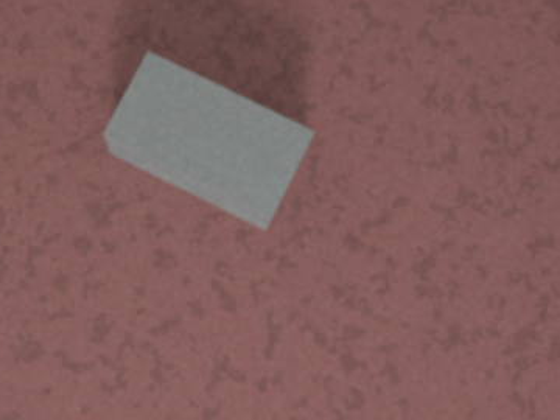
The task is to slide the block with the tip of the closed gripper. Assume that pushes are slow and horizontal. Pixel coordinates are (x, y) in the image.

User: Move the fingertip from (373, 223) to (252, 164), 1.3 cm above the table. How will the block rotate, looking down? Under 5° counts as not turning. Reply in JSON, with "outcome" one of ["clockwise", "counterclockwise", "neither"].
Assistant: {"outcome": "neither"}
